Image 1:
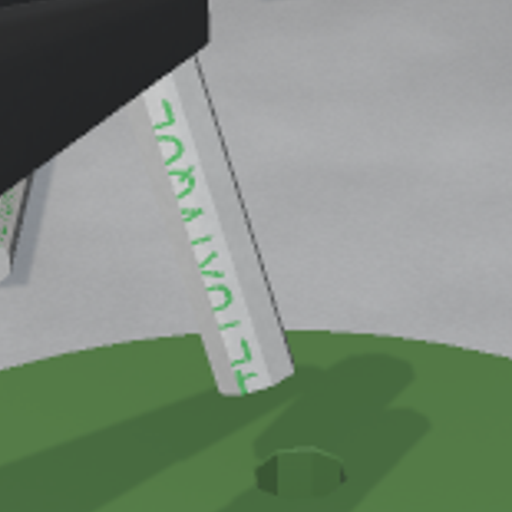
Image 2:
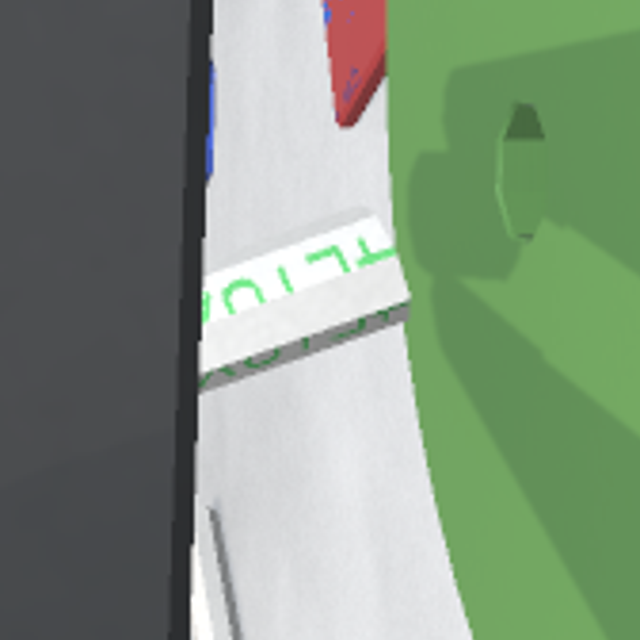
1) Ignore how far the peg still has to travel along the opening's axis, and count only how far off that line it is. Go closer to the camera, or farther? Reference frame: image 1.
Closer.
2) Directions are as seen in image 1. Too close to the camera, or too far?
Too far.
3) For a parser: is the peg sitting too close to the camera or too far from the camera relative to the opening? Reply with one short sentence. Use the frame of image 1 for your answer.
It is too far from the camera.
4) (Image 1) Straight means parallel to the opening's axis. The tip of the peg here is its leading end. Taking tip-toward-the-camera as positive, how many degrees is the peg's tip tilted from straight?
12 degrees
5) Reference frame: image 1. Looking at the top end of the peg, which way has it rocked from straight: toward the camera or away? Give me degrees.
Away from the camera, 12°
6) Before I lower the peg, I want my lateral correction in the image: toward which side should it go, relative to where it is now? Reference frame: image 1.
The right.
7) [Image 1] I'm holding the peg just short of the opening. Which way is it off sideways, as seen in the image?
Left.
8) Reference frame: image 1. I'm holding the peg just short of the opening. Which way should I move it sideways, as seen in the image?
Right.
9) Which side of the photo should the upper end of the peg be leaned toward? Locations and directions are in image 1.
The right.
